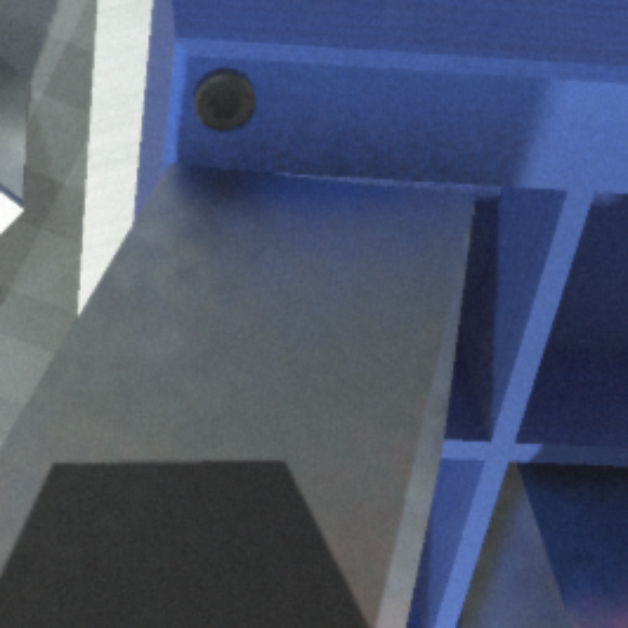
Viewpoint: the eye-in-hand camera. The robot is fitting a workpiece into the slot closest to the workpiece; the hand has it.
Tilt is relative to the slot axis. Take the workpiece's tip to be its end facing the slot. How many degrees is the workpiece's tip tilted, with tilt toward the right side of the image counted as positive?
16°

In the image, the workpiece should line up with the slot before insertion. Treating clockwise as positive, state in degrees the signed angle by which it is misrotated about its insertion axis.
-6°

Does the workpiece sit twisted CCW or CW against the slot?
It sits twisted 6° CCW.

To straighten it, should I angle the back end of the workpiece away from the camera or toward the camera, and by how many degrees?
Away from the camera, 8 degrees

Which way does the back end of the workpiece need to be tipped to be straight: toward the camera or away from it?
The back end needs to be tipped away from the camera.

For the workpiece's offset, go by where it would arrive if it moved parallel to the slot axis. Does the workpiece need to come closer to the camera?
No.

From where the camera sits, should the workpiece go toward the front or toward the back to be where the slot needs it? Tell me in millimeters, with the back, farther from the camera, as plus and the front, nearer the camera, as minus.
+8.3 mm

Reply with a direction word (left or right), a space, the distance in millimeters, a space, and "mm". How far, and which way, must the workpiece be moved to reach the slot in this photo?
right 6.9 mm

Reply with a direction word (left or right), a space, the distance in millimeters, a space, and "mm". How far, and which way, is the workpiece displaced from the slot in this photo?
left 6.9 mm

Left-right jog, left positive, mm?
-6.9 mm
